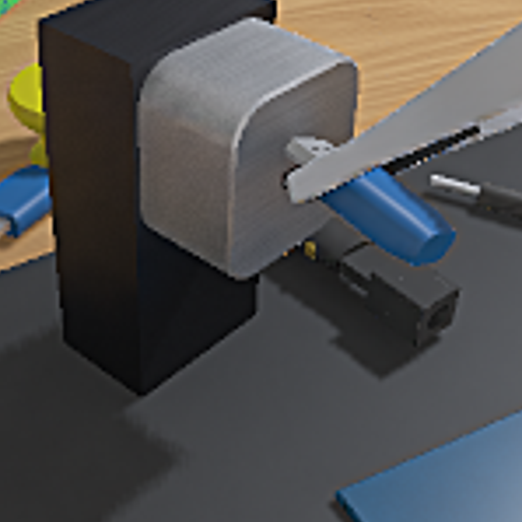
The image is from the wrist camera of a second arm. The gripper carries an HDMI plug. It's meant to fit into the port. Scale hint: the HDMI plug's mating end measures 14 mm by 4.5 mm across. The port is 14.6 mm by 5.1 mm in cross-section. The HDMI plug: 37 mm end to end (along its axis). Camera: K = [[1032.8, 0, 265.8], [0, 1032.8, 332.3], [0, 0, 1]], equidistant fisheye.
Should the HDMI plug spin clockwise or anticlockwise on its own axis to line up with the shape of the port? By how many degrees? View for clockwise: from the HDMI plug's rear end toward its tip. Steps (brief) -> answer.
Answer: Across its tip, its midline runs from (297, 155) to (307, 138)
Matched to the port, that would run from (300, 155) to (304, 138)
So it's rolled about 27° clockwise
=> anticlockwise, 27°
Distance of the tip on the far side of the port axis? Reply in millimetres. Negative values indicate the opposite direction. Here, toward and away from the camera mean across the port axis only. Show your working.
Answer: Tip at (302, 147), port at (303, 171)
Gap along the axis ≈ 3.9 mm
Pushed straight in, it lands at (288, 140)
Its miss has a component of 27.3 px nearer to the camera
Scale that way ≈ 2.29 px/mm
Offset = 27.3 / 2.29 = 11.9 mm
=> -11.9
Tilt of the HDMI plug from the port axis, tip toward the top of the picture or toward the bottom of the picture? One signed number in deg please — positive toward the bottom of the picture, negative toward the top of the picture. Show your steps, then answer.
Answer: Tip at (302, 147)
30 mm back along its center line: (410, 228)
If it were straight, that would be at (419, 205)
The difference has a component of 25.1 px toward the bottom of the picture
At about 4.97 px/mm, that's 25.1 / 4.97 = 5.1 mm
Its rear end leans asin(5.1 / 30) = 10° that way, so its tip points toward the top of the picture
=> -10
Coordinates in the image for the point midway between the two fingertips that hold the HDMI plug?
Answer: (330, 182)
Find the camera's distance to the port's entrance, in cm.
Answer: 23.2 cm
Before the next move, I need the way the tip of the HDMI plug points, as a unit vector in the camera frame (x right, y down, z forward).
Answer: [-0.71, -0.61, 0.34]
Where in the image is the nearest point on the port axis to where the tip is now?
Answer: (316, 178)
